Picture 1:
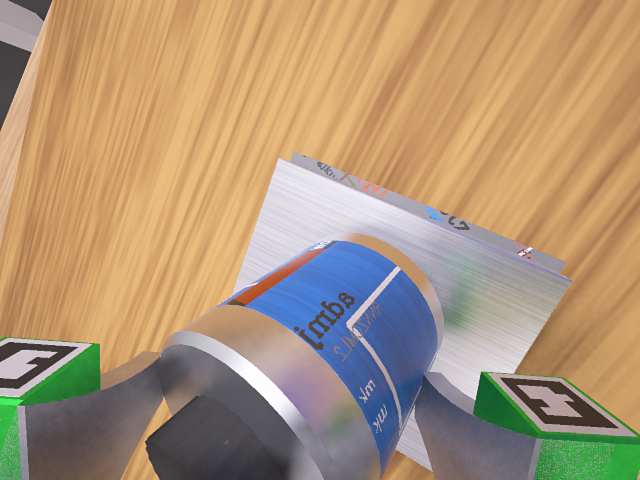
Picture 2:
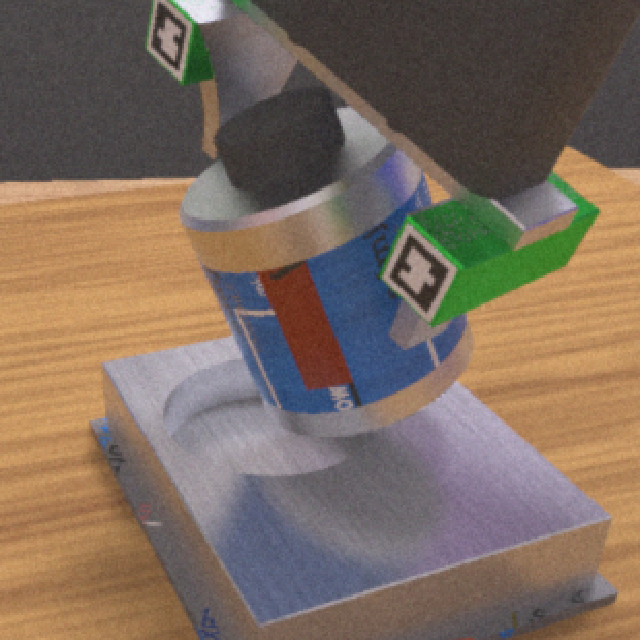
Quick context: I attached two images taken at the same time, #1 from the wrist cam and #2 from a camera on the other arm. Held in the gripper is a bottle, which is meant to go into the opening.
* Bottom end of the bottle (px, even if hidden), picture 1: [363, 304]
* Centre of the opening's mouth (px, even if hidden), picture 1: [319, 321]
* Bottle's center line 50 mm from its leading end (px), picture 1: [280, 398]
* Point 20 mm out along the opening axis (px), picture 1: [304, 338]
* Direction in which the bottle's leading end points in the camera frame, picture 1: [0.55, -0.36, 0.75]
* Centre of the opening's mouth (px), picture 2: [269, 411]
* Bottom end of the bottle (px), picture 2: [368, 373]
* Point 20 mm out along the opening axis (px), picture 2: [271, 353]
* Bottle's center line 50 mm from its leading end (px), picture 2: [310, 219]
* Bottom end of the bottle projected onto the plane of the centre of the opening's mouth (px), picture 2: [364, 421]
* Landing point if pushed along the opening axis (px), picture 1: [370, 292]
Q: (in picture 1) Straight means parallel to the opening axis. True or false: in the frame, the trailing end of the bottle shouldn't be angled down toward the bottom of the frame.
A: True
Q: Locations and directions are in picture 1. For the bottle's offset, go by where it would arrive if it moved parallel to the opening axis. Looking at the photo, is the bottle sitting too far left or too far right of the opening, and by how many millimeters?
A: Too far right, 24 mm
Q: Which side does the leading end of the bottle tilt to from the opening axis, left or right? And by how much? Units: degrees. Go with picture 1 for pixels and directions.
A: Right, 16 degrees
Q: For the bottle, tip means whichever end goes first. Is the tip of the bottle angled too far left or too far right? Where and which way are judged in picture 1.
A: Too far right
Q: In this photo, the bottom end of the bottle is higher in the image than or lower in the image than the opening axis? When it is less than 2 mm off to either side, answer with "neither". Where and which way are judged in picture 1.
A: Higher
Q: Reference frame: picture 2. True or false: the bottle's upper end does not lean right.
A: true
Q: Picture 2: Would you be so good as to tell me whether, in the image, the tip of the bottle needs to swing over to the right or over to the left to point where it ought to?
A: It needs to swing 22° over to the left.
